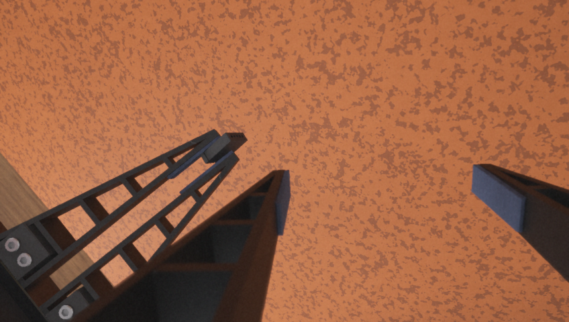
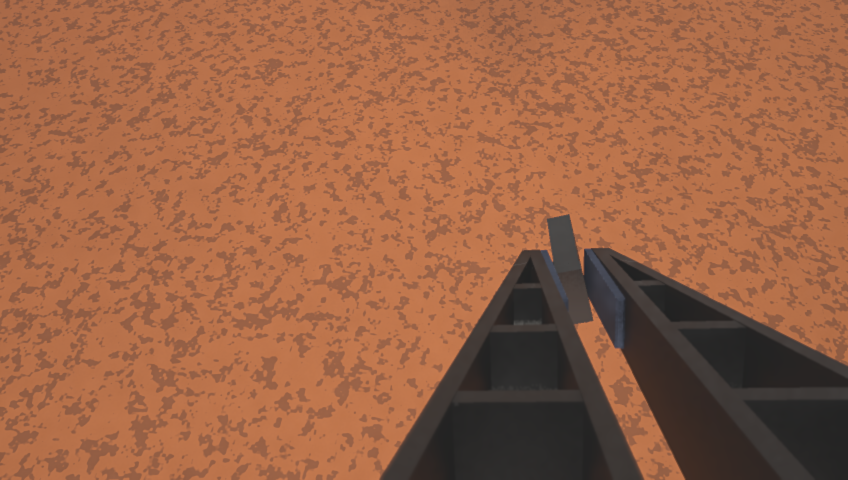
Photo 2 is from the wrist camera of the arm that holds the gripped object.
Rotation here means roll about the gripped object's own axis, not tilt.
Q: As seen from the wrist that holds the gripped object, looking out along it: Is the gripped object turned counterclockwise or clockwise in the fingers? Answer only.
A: Counterclockwise
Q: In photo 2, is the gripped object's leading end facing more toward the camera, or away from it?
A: Away
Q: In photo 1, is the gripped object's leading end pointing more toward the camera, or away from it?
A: Toward
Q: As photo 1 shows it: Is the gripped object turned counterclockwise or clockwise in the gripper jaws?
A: Clockwise
